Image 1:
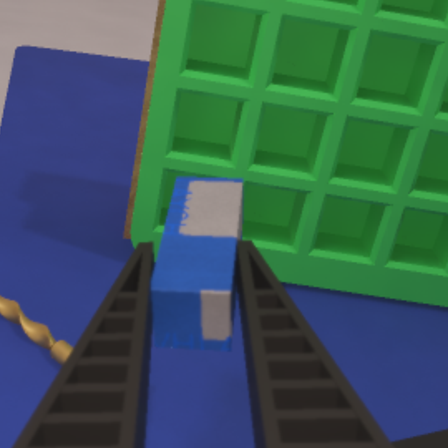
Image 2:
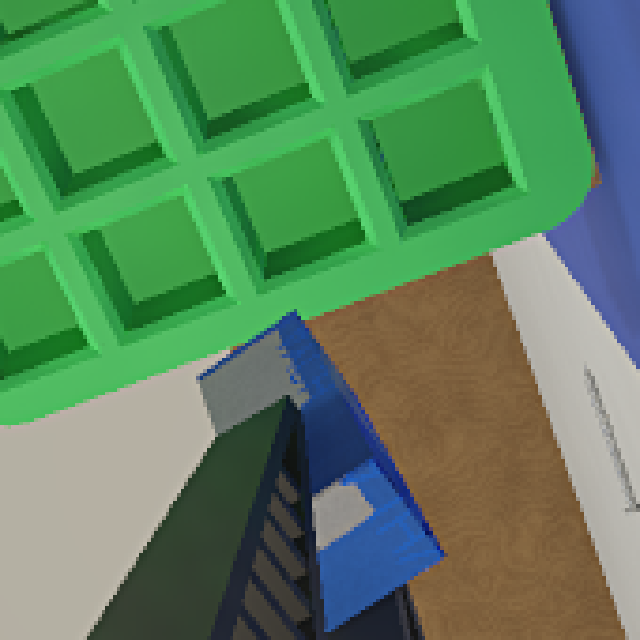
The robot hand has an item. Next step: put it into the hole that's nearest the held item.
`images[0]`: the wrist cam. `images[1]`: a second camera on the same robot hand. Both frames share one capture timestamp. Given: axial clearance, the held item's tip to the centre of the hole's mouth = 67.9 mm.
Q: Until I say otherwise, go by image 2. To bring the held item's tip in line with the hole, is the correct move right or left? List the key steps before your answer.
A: Tip at (276, 385), hole at (295, 213)
Gap along the axis ≈ 67.9 mm
Pushed straight in, it lands at (279, 228)
Its miss has a component of 15.6 px left
Scale that way ≈ 5.69 px/mm
Offset = 15.6 / 5.69 = 2.7 mm
Answer: Right

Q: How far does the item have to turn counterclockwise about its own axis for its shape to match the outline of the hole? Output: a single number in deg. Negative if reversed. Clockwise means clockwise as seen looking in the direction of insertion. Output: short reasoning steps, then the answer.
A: Across its tip, its midline runs from (228, 417) to (325, 352)
Matched to the hole, that would run from (223, 409) to (330, 361)
So it's rolled about 11° counterclockwise
Answer: -11

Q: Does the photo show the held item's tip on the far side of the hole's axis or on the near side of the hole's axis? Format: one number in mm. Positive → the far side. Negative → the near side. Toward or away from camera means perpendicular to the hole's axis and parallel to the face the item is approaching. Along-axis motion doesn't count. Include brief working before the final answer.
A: Image 2: tip at (276, 385), hole at (295, 213)
Image 1: tip at (210, 204), hole at (207, 128)
Let g be the gap along the axis, d the offset away from image 2's camera, and s the offset to the right in image 2
s ≈ -2.7 mm
In image 2 it looks 22.3 mm out along the axis: 0.29 g + 0.96 d + 0.02 s = 22.3
In image 1 it looks 17.9 mm out along the axis: 0.32 g - 0.56 d + 0.76 s = 17.9
Solving: g = 67.4 mm, d = 2.9 mm
Answer: 2.9

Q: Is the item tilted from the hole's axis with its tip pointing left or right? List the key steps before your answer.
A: Tip at (276, 385)
30 mm back along its center line: (326, 495)
If it were straight, that would be at (274, 493)
The difference has a component of 51.6 px right
At about 8.87 px/mm, that's 51.6 / 8.87 = 5.8 mm
Its rear end leans asin(5.8 / 30) = 11° that way, so its tip points left
Answer: Left

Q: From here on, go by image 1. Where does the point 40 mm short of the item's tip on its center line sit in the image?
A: (192, 315)

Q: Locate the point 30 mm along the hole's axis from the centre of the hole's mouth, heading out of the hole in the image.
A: (209, 162)

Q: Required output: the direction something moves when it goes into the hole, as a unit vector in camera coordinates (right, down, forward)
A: [0.02, -0.45, 0.89]

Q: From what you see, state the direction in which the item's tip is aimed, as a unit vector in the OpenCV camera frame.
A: [0.13, -0.58, 0.80]

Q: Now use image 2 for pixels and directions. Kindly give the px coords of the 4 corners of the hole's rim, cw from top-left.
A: (220, 182), (328, 139), (368, 244), (263, 284)

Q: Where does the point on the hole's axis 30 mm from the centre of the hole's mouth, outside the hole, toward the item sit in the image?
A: (296, 270)

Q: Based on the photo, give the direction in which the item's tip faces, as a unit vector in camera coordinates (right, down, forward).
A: [-0.18, -0.46, 0.87]

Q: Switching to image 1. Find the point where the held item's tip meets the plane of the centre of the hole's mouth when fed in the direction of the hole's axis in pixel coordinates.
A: (204, 117)

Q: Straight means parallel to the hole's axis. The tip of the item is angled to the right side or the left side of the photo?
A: It is angled to the right side.

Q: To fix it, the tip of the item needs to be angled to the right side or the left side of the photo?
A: It needs to be angled to the left side.
